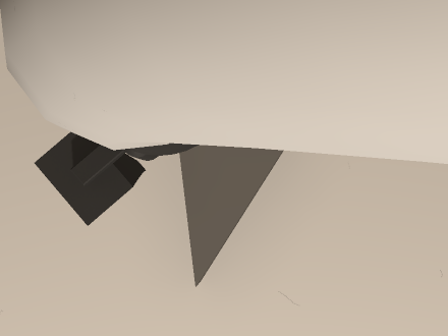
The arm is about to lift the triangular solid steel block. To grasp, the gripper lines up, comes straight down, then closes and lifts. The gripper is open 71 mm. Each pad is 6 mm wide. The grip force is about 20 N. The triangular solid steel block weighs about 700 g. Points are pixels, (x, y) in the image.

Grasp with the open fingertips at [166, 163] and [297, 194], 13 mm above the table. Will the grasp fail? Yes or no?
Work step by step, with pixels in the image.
Way in: clear.
The fingers overlap it by 20 mm from their tips.
Width at the pads: 44 mm
Once gripped, the pads press on it about 20° from head-on.
Weight: about 700 g
Center of mass: [223, 173], 2 mm horizontally from the middle of where it's gripped
The pads can hold that.
Answer: No
